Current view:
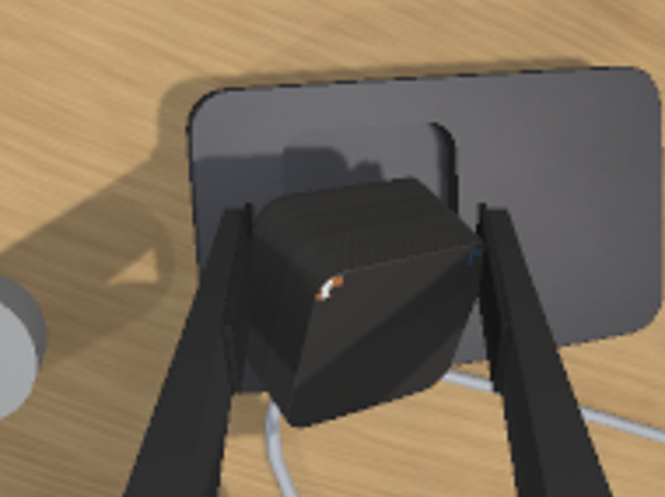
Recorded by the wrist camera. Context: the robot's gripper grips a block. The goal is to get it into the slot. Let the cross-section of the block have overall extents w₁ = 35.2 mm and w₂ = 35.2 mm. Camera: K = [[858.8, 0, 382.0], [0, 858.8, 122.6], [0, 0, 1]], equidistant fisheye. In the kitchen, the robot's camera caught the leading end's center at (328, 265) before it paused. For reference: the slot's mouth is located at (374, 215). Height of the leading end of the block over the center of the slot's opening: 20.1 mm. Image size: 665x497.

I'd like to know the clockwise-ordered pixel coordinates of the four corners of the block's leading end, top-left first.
(257, 197), (429, 173), (384, 317), (229, 354)
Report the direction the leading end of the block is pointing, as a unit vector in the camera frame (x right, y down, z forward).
[-0.54, -0.49, 0.69]
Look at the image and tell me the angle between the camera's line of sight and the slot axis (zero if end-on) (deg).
17
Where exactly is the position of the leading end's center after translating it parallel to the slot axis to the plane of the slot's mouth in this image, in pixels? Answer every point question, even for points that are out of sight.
(308, 244)
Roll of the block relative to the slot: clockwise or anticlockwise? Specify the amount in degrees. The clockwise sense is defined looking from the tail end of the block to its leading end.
5° clockwise
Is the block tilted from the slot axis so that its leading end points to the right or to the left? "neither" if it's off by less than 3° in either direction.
left
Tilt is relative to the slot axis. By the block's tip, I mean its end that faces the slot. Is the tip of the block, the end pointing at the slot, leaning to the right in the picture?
No
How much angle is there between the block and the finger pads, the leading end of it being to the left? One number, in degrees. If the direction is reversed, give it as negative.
32
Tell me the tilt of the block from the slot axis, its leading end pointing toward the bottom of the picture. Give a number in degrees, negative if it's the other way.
-27
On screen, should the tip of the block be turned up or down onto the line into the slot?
down
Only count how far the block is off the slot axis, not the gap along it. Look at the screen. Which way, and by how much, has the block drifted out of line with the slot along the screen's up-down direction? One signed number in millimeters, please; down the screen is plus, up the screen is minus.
+5.5 mm
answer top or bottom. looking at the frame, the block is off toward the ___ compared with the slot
bottom
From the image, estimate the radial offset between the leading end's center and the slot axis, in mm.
14.9
